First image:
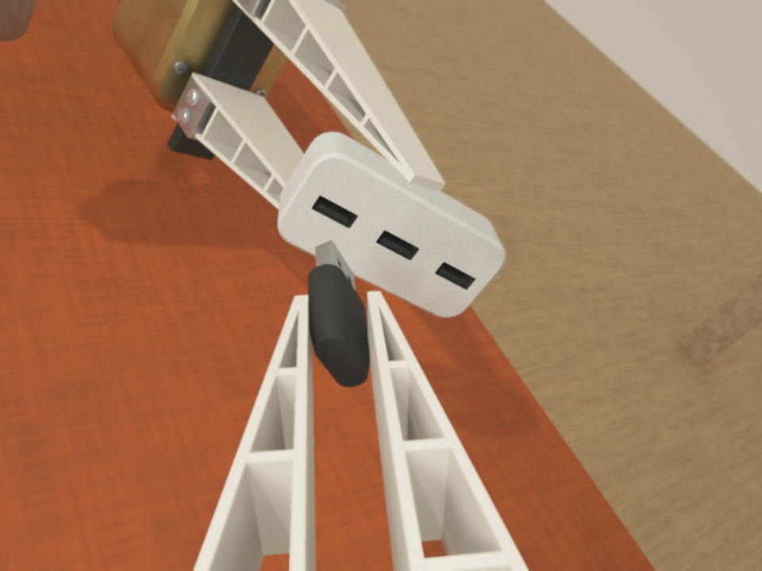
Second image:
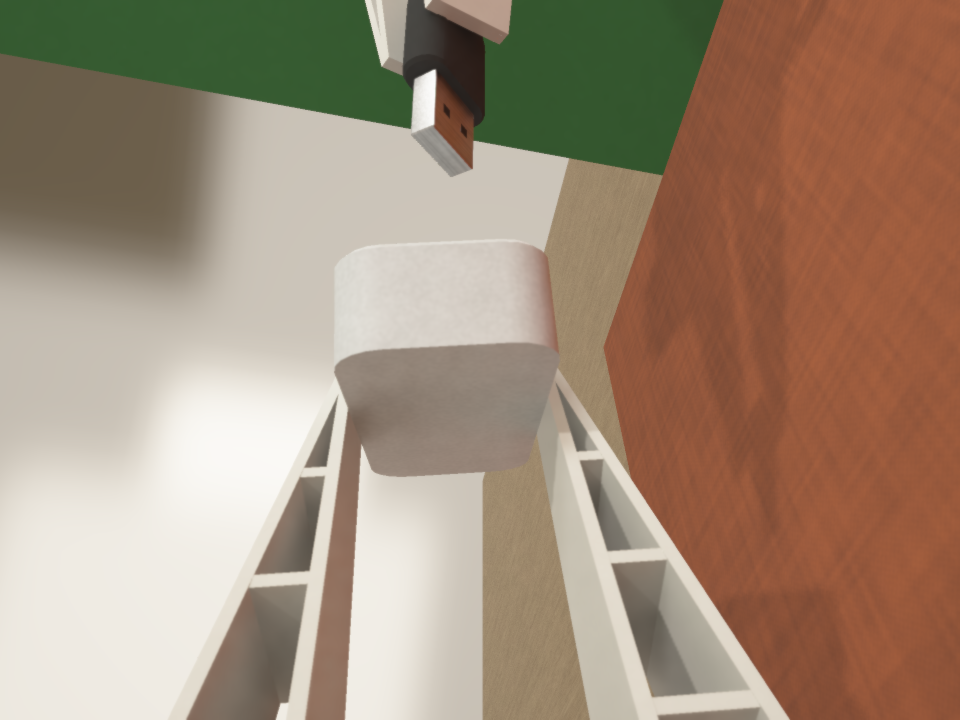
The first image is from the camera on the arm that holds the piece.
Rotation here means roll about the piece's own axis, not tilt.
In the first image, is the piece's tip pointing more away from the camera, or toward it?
away
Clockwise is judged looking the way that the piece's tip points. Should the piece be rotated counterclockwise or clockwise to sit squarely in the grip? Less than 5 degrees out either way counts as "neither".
clockwise
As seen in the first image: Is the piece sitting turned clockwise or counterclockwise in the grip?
counterclockwise
